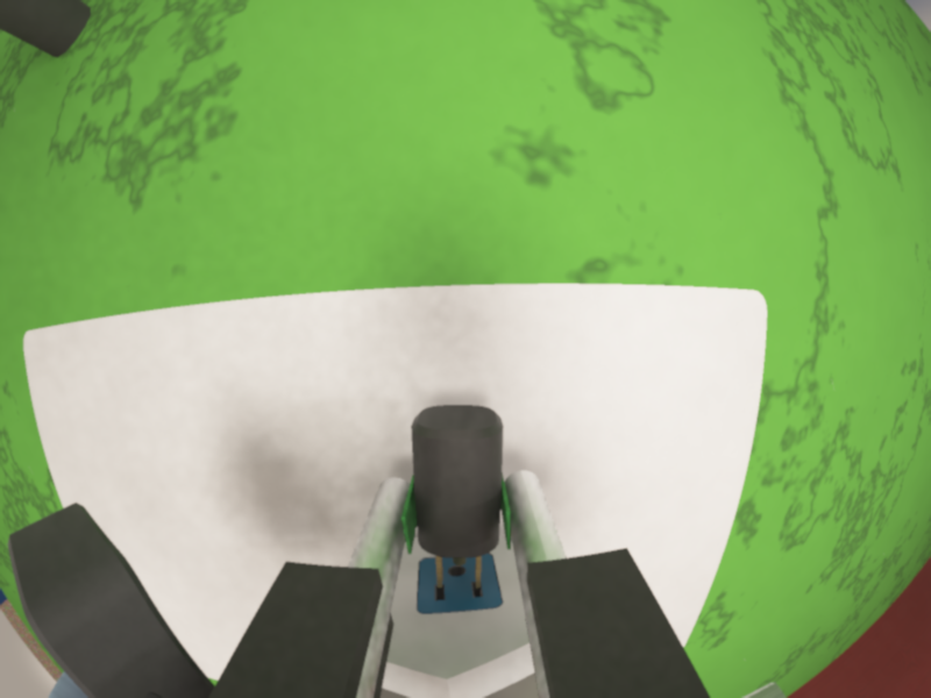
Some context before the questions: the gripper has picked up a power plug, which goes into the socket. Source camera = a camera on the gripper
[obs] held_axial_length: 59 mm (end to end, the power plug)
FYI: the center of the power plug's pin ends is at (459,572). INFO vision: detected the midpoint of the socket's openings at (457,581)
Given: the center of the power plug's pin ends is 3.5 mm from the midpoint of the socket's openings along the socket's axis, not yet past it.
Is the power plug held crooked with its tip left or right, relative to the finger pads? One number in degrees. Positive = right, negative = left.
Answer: -4
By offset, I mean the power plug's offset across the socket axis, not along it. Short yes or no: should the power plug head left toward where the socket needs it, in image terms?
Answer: Yes
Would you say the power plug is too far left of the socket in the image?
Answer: No
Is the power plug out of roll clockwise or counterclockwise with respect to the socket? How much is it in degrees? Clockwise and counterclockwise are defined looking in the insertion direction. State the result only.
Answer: clockwise, 4°
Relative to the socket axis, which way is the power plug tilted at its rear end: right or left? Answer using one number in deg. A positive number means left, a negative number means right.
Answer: -4
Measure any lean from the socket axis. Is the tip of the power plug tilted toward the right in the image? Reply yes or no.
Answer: no
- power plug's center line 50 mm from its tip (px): (457,445)
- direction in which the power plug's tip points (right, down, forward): [0.00, 0.99, 0.16]
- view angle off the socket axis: 47°
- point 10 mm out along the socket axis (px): (455,560)
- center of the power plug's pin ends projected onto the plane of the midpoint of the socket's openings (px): (460,579)
